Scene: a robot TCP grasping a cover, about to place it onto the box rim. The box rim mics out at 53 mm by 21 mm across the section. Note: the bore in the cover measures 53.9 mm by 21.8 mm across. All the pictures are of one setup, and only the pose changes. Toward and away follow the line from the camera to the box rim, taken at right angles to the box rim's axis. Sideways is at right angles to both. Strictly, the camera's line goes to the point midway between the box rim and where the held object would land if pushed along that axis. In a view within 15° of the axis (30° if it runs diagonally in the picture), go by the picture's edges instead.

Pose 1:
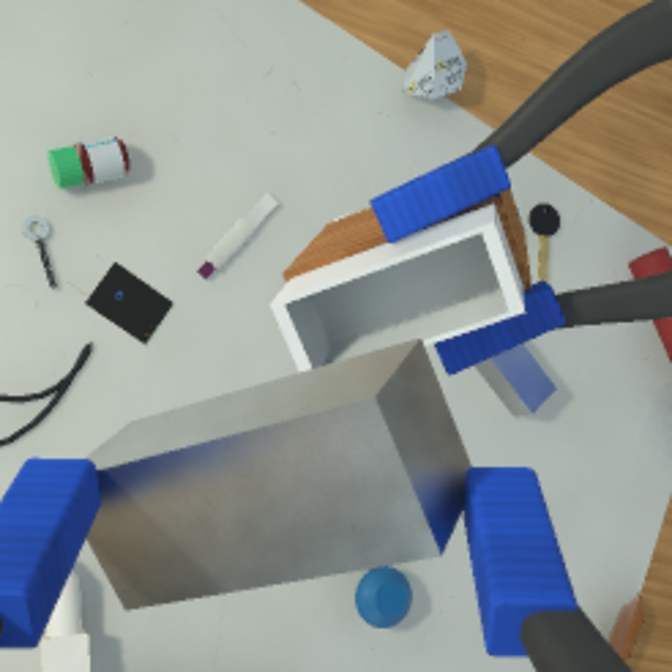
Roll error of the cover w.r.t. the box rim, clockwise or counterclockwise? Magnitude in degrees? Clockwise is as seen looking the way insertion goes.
1 degree counterclockwise

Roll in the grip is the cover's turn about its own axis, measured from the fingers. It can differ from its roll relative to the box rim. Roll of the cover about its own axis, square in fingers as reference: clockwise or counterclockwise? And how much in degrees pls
25 degrees counterclockwise

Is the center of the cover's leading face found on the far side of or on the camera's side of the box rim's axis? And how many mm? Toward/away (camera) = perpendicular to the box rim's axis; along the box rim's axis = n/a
10.1 mm to the far side

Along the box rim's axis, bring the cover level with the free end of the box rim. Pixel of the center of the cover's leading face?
(350, 335)

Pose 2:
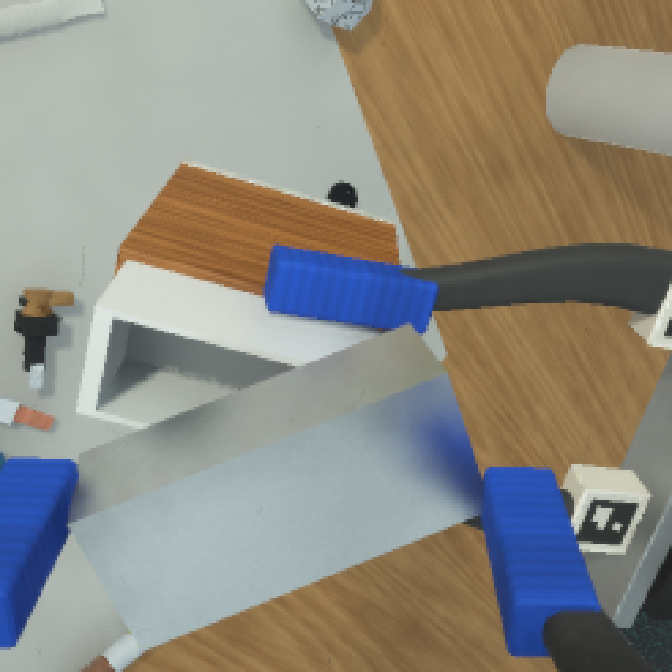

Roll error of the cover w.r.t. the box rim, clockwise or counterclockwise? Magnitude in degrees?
35 degrees counterclockwise

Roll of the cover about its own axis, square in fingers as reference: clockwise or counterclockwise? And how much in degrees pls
20 degrees counterclockwise

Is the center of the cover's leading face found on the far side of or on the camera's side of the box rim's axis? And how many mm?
1.0 mm to the far side

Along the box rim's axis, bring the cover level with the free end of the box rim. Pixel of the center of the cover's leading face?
(278, 414)

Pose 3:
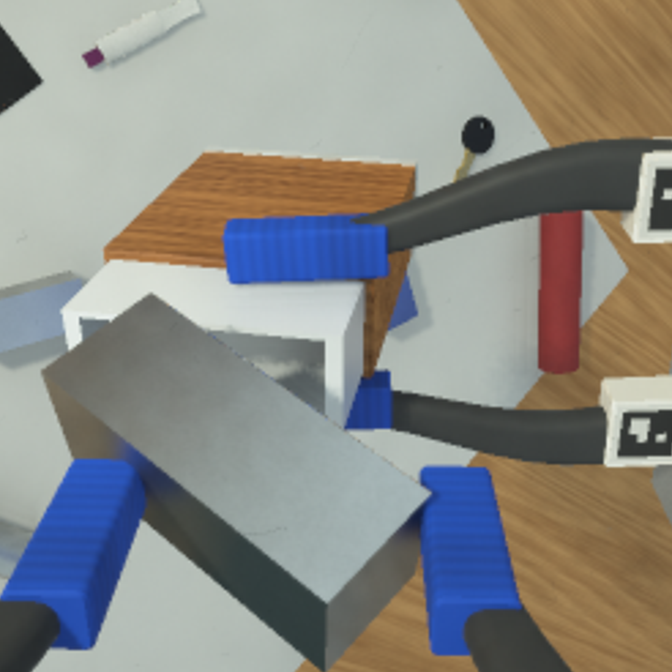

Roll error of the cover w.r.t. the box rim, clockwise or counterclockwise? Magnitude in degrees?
11 degrees clockwise

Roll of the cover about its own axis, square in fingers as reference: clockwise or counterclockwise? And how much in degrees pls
2 degrees clockwise

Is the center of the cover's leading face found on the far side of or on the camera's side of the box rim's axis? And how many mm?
15.2 mm to the camera's side

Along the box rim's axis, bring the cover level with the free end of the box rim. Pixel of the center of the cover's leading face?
(316, 355)

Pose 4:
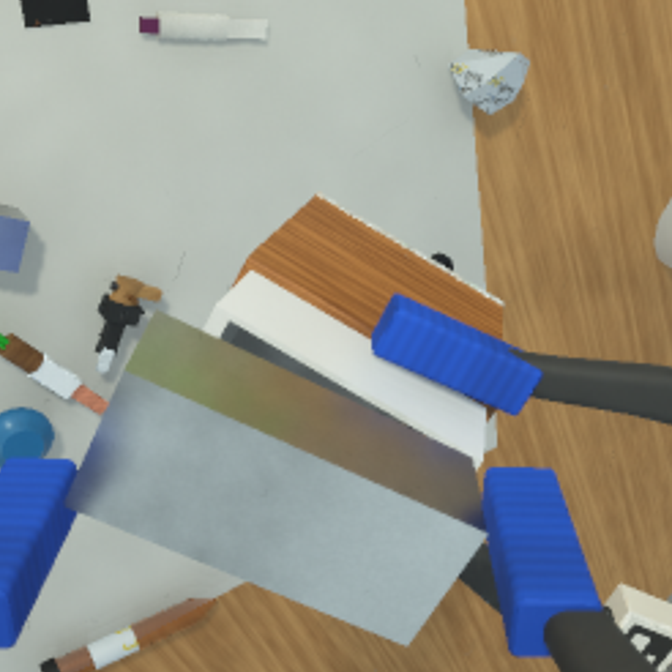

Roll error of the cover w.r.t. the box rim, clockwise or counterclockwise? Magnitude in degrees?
1 degree counterclockwise

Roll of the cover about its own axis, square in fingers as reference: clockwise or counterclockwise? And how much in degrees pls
27 degrees clockwise

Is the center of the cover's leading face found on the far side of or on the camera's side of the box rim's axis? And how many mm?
0.5 mm to the camera's side

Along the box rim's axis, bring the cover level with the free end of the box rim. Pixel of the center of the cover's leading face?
(301, 417)
